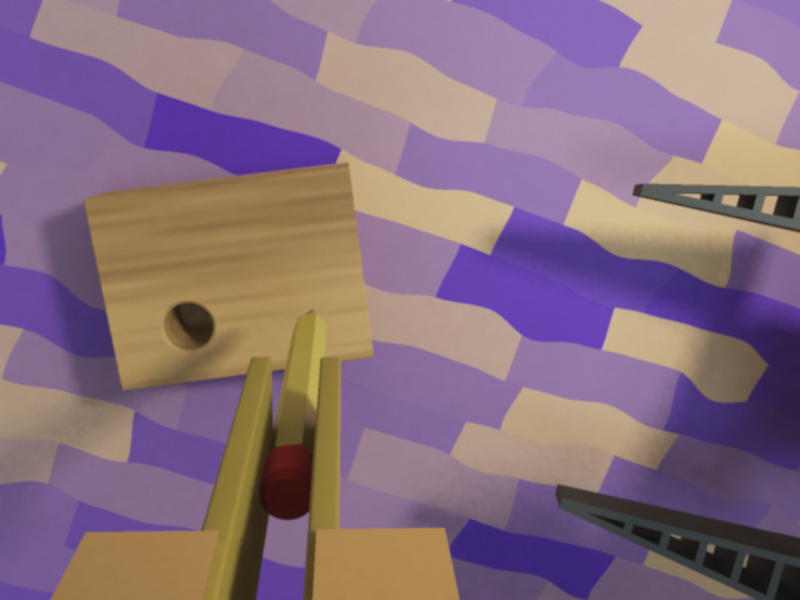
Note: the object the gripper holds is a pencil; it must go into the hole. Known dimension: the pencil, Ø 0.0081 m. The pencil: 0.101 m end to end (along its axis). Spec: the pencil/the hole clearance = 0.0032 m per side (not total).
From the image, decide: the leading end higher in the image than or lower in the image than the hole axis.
Higher
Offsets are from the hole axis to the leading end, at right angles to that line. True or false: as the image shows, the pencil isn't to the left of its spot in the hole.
True
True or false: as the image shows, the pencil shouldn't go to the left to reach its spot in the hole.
False
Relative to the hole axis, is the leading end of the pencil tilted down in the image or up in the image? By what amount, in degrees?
Up, 2°
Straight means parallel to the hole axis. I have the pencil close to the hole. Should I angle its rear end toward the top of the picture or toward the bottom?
Top
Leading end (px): [312, 310]
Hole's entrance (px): [188, 327]
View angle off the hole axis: 17°
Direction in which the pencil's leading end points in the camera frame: [-0.08, -0.26, 0.96]
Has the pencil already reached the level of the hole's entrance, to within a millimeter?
No
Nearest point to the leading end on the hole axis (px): [165, 356]
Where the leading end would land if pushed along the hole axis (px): [316, 287]
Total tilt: 2°
